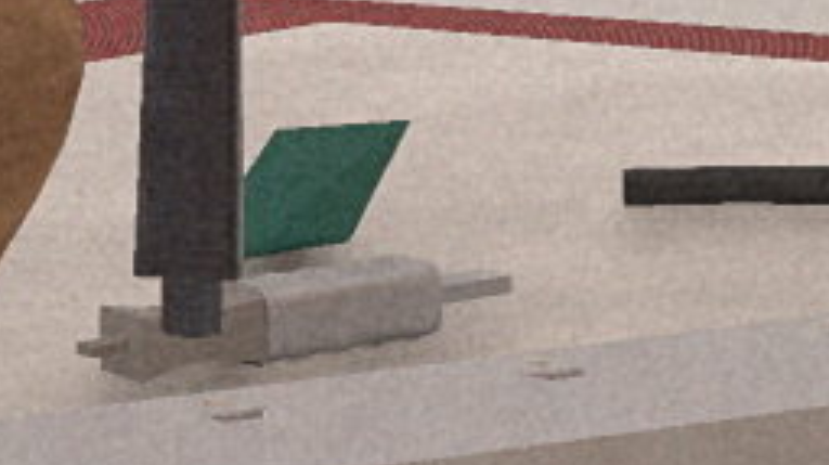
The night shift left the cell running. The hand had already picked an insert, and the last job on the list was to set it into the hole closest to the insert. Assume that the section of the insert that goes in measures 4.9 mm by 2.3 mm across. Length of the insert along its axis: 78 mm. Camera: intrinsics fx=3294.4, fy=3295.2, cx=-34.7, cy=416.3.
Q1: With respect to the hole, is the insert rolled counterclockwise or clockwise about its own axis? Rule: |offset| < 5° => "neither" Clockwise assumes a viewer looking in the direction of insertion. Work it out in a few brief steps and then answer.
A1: Across its bottom, its midline runs from (158, 333) to (217, 336)
Matched to the hole, that would run from (160, 336) to (215, 333)
So it's rolled about 36° clockwise
Answer: clockwise
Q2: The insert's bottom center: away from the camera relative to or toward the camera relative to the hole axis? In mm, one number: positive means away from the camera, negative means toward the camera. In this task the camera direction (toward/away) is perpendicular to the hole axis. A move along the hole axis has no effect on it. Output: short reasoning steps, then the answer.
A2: Bottom at (187, 334), hole at (239, 415)
Gap along the axis ≈ 6.6 mm
Pushed straight in, it lands at (190, 416)
Its miss has a component of 0.7 px away from the camera
Scale that way ≈ 3.04 px/mm
Offset = 0.7 / 3.04 = 0.2 mm
Answer: +0.2
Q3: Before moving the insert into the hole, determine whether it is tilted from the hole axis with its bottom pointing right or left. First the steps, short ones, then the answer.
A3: Bottom at (187, 334)
20 mm back along its center line: (192, 80)
If it were straight, that would be at (180, 81)
The difference has a component of 12.0 px right
At about 13.01 px/mm, that's 12.0 / 13.01 = 0.9 mm
Its rear end leans asin(0.9 / 20) = 3° that way, so its bottom points left
Answer: left
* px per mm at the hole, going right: 12.7
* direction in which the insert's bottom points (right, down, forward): [0.00, 0.98, 0.21]
